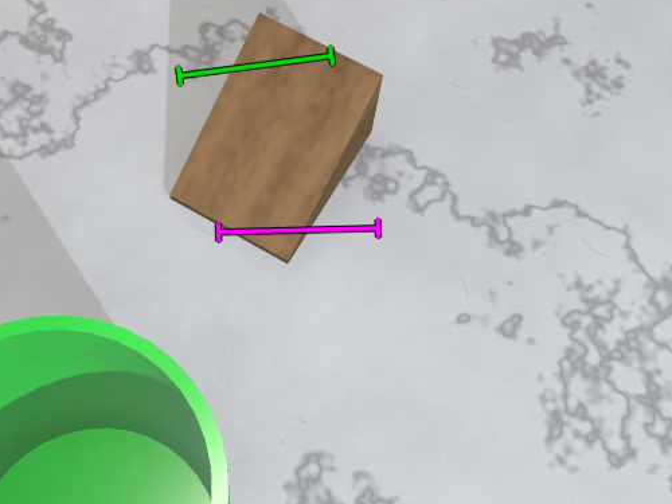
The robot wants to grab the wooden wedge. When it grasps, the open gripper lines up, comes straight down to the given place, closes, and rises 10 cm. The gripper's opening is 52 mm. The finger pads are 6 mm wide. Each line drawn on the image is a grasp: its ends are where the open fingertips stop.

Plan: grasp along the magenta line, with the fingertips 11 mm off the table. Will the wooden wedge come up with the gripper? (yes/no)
no
